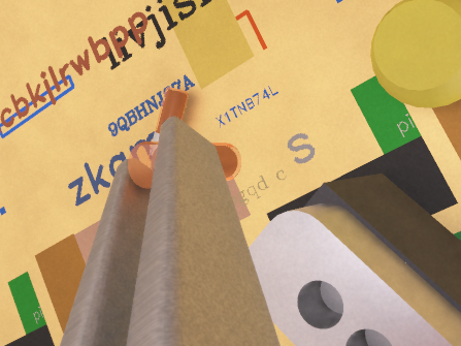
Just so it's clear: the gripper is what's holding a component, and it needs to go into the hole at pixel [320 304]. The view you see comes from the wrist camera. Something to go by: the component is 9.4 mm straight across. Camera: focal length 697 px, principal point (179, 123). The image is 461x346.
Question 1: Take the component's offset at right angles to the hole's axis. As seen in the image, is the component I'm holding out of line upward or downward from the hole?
upward
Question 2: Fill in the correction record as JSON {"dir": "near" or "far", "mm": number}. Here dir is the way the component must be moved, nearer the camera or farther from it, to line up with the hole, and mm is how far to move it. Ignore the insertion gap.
{"dir": "near", "mm": 11.9}
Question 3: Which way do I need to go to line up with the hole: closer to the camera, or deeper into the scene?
Closer to the camera.
